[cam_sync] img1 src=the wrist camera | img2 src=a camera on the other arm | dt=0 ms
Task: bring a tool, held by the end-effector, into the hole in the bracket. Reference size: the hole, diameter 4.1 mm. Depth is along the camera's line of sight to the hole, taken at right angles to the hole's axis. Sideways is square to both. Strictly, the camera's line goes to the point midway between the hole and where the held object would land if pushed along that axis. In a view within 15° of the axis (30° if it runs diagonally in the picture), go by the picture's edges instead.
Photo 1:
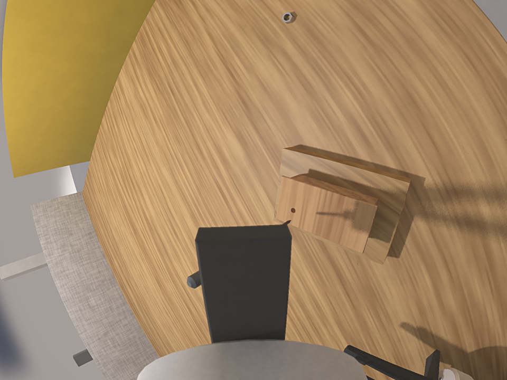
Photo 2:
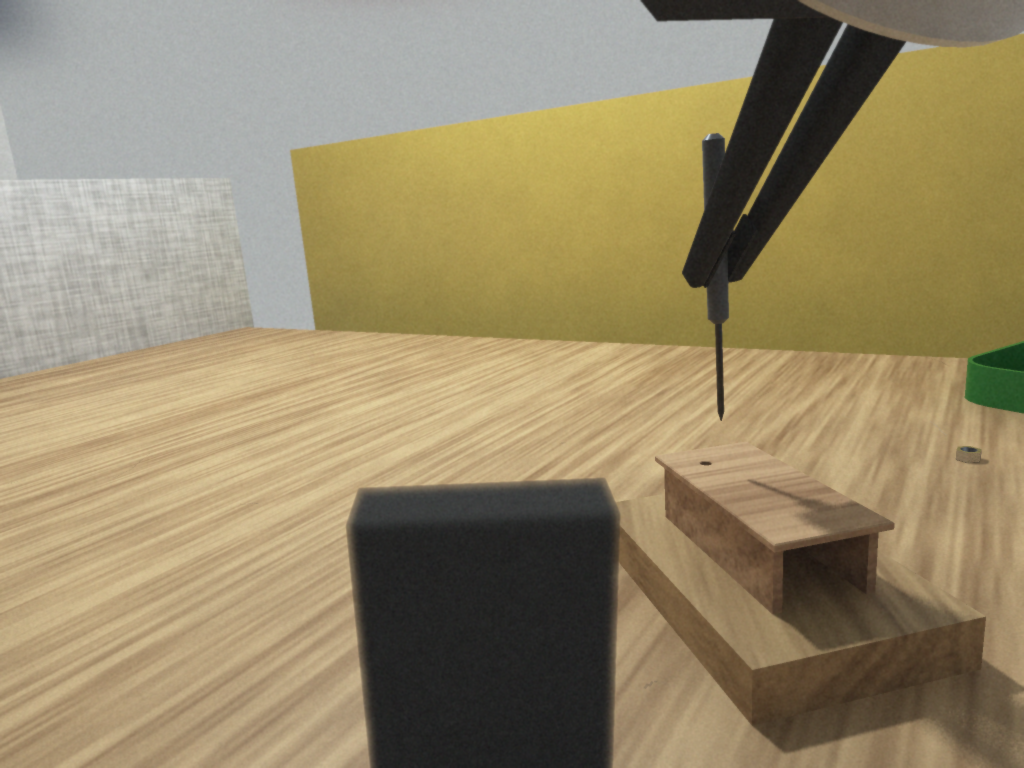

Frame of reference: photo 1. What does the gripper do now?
Move the tool 5.4 mm toward the top of the picture and 6.8 mm further from the camera. Then guide it straight in.
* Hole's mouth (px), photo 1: [293, 210]
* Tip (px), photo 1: [291, 220]
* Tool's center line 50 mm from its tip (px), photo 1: [245, 249]
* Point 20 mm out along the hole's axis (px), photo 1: [279, 218]
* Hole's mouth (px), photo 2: [706, 463]
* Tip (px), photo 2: [721, 421]
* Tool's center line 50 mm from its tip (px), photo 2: [716, 271]
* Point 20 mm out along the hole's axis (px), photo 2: [705, 408]
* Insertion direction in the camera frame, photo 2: [0.07, 0.97, 0.24]
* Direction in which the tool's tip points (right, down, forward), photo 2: [0.10, 0.96, 0.25]
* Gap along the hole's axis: 17.7 mm
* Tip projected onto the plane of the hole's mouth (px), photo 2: [721, 470]
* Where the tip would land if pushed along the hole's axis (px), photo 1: [302, 212]

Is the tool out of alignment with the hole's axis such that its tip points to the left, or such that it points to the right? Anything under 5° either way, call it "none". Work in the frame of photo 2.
none
